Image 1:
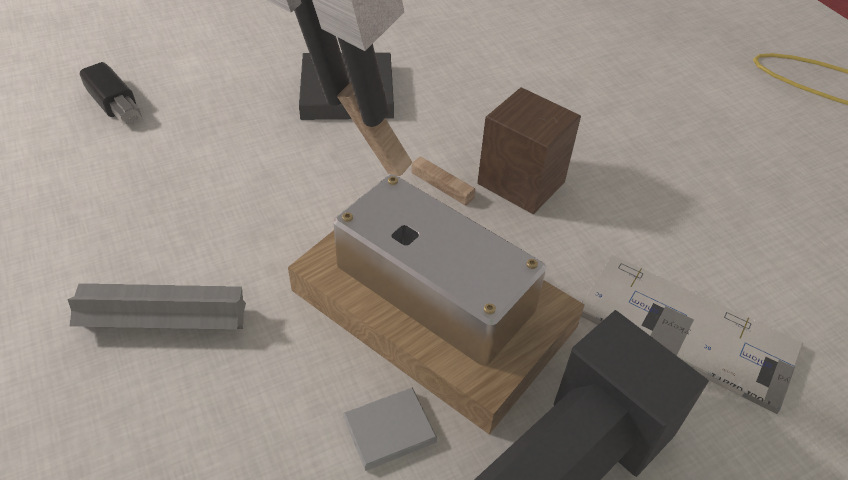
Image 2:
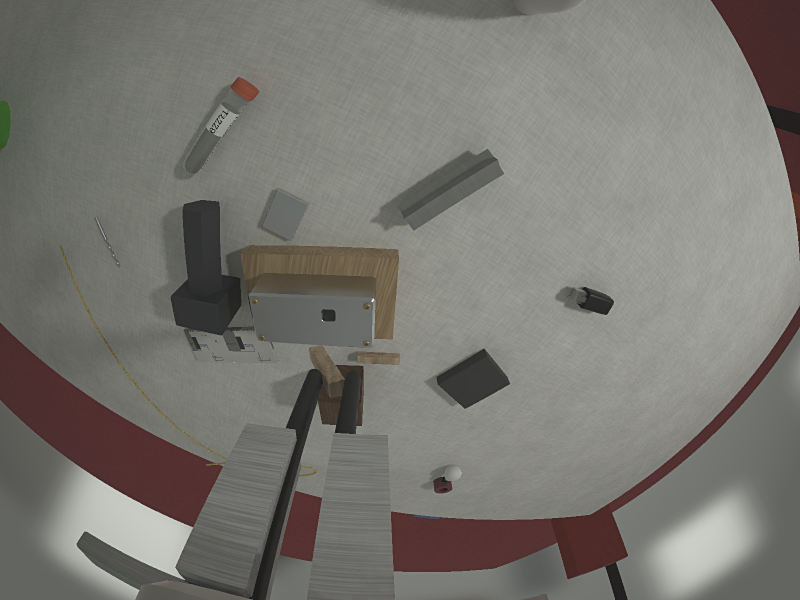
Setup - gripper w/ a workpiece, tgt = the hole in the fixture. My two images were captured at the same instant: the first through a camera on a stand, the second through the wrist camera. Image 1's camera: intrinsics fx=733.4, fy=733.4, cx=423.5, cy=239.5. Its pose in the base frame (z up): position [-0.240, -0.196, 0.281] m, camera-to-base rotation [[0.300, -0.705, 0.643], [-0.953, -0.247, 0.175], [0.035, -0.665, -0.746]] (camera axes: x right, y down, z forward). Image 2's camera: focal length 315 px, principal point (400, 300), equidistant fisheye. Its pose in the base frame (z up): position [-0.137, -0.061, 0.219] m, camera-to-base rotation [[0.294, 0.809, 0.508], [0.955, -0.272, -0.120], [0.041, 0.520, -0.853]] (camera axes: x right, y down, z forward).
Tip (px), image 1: (400, 167)
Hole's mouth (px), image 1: (405, 234)
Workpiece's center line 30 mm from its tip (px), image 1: (361, 107)
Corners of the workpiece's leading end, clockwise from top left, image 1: (399, 158), (413, 161), (401, 177), (386, 173)
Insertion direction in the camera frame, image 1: [-0.04, 0.67, 0.75]
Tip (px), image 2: (316, 352)
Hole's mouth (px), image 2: (328, 315)
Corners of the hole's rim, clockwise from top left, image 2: (320, 309), (335, 310), (335, 321), (321, 321)
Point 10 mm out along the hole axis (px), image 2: (326, 324)
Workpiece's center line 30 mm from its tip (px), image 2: (332, 379)
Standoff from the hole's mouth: 41.8 mm
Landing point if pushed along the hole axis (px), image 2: (327, 310)
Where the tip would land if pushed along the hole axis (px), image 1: (399, 240)
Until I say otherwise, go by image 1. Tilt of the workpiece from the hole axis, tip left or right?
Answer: Right
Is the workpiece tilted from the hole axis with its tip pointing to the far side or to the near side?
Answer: Near side
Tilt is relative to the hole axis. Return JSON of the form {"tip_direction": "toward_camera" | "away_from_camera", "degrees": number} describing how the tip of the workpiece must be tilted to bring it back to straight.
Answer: {"tip_direction": "away_from_camera", "degrees": 5}
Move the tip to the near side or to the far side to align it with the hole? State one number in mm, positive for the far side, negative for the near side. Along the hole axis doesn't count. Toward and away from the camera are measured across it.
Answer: +3.4
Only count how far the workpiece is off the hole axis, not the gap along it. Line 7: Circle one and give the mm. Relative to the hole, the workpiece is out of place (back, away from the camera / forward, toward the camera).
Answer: Forward, toward the camera, 3.4 mm
